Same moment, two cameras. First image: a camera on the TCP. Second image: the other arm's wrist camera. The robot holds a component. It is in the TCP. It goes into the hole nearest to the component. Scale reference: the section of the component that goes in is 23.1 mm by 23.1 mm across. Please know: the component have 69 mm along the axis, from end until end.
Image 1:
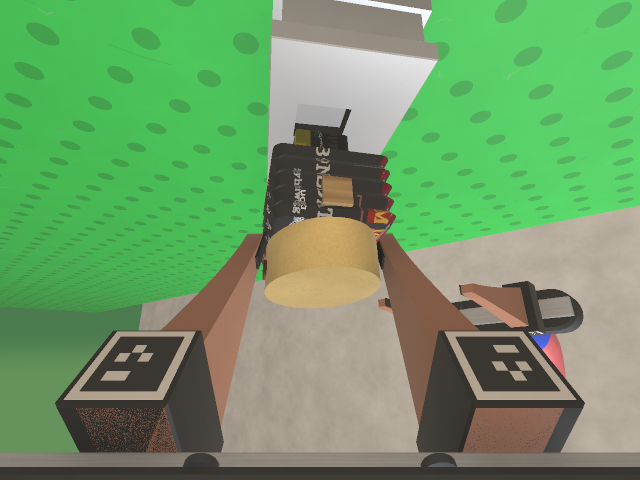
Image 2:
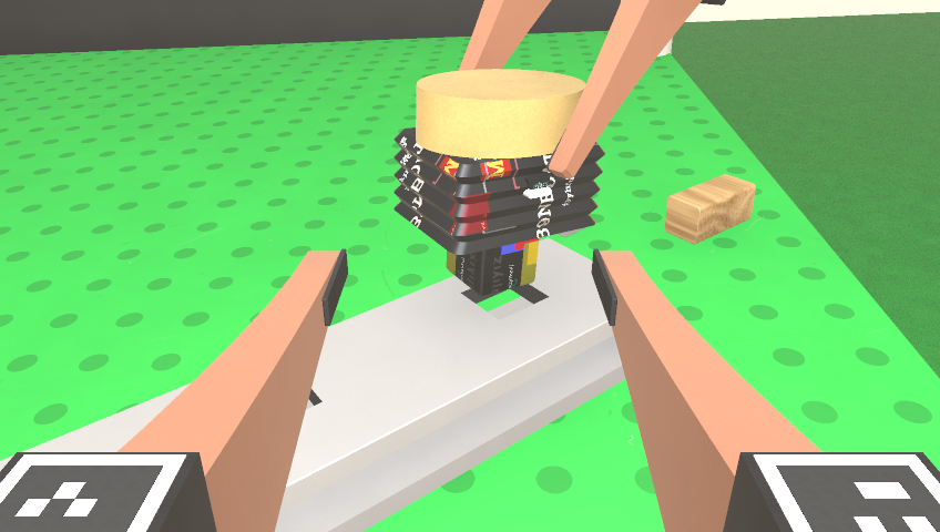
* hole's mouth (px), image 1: (320, 123)
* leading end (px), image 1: (316, 148)
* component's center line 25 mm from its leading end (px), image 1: (317, 193)
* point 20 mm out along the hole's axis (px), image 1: (320, 161)
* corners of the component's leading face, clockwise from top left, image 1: (297, 128), (345, 135), (332, 164), (289, 159)
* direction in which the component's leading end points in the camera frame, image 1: [-0.03, -0.91, 0.41]
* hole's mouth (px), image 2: (504, 294)
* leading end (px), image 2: (489, 276)
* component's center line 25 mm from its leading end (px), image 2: (494, 212)
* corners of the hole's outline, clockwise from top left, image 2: (460, 292), (509, 272), (549, 296), (498, 320)
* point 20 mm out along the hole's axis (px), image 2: (503, 247)
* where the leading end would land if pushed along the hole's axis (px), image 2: (490, 298)
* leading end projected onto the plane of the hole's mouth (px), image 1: (316, 130)
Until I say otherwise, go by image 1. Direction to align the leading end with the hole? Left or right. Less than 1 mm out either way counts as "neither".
right
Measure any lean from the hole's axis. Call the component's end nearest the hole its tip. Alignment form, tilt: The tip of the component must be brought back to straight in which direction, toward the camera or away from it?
The tip must be brought back 6.5° toward the camera.
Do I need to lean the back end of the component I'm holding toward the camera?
No.
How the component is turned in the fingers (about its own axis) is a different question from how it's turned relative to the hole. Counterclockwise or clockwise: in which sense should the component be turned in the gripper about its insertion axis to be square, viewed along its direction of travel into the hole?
Counterclockwise
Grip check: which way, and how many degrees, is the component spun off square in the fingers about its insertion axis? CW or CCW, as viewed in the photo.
CW 12.9°
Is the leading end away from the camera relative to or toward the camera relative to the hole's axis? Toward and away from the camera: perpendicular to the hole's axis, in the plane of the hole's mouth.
away
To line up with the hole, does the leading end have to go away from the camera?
no
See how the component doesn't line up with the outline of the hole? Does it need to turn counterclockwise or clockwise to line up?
counterclockwise
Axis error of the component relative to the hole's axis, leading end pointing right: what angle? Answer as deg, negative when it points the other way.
-1.7
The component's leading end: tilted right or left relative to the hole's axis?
left
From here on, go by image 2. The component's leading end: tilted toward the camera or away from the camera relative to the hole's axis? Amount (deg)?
3.5° toward
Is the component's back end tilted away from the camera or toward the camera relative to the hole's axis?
away
